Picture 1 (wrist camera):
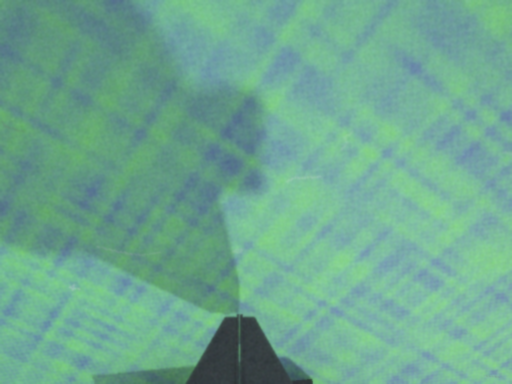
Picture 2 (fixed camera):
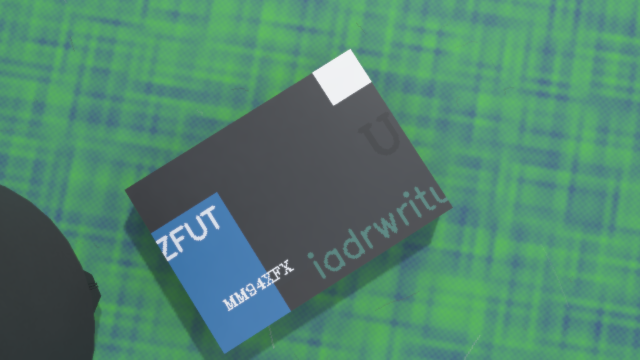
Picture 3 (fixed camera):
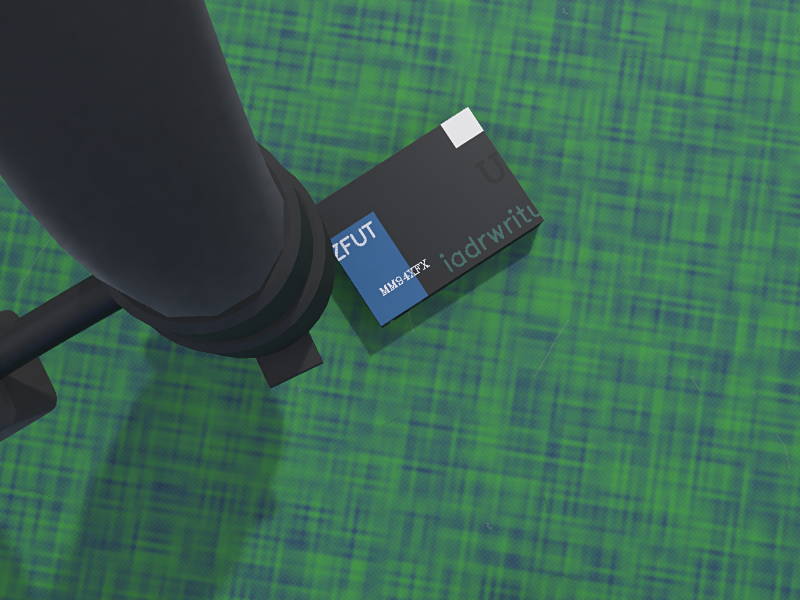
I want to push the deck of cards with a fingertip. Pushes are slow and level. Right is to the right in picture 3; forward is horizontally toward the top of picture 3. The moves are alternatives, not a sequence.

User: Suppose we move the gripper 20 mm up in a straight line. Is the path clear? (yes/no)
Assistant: yes

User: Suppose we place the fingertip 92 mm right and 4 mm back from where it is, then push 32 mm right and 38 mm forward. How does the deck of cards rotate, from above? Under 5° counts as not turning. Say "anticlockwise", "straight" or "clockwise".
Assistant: anticlockwise

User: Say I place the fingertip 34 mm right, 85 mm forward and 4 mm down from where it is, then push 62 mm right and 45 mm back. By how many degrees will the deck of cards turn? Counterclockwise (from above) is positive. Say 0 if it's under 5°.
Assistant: -41

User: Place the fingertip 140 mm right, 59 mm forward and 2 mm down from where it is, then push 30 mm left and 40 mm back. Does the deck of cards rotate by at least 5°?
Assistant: Yes.

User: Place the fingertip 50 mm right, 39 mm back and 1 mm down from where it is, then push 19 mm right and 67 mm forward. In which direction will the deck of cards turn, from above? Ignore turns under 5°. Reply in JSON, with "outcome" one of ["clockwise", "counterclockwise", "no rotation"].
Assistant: {"outcome": "clockwise"}

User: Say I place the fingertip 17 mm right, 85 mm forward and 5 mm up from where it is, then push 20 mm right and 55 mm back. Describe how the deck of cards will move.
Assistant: It slides, and turns counterclockwise by about 20° (seen from above).

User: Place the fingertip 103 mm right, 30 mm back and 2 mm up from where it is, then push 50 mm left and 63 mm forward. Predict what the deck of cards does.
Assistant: It slides, and turns clockwise by about 35° (seen from above).

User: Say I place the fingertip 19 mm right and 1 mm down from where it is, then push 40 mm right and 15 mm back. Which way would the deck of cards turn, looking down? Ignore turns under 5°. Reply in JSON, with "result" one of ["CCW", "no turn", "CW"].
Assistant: {"result": "CCW"}

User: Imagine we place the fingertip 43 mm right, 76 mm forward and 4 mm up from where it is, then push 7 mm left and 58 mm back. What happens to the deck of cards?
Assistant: It slides, and turns counterclockwise by about 30° (seen from above).

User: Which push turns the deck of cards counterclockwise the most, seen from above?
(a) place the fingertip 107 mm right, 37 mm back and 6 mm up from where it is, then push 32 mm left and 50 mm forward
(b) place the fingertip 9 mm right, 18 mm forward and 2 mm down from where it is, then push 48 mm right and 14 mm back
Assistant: (b)

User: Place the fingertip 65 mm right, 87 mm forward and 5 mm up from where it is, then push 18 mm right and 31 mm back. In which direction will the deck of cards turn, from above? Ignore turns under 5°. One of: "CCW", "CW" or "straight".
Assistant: CW
